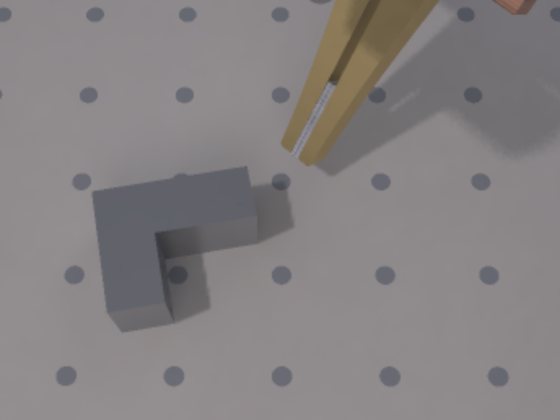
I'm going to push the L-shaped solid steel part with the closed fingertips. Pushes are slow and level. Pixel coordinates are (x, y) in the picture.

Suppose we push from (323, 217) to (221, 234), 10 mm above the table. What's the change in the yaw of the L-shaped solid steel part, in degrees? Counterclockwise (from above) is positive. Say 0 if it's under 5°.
0
